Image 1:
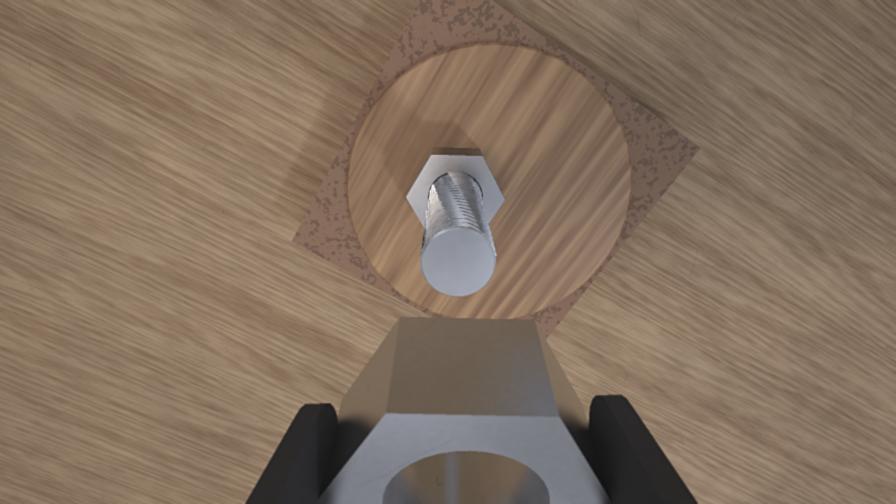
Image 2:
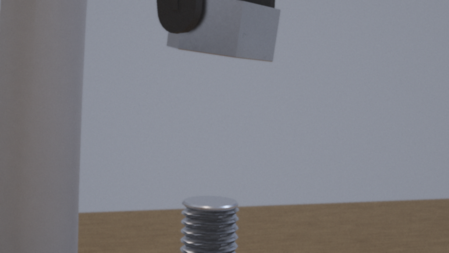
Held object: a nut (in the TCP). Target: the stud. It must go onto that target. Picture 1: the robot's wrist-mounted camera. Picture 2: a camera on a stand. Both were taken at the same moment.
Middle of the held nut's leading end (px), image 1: [462, 400]
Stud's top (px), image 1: [458, 263]
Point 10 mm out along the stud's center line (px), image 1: [458, 277]
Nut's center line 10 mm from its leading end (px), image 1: [463, 446]
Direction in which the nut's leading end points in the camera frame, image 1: [0.00, -0.49, 0.87]
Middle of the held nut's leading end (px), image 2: [218, 54]
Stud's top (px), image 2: [210, 200]
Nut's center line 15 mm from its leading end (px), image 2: [223, 16]
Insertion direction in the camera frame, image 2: [-0.03, 1.00, 0.06]
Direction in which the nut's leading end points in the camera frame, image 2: [-0.14, 0.98, 0.15]
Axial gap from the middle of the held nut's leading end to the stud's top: 60.0 mm
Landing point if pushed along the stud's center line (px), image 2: [213, 201]
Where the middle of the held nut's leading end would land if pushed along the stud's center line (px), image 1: [457, 269]
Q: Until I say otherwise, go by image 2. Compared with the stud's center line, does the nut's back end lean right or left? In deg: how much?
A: 6° right
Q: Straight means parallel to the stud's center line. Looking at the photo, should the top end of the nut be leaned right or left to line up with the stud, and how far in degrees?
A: Left, 6°
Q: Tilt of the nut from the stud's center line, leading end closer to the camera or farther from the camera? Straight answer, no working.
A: Farther
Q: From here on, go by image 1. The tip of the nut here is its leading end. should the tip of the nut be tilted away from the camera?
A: yes
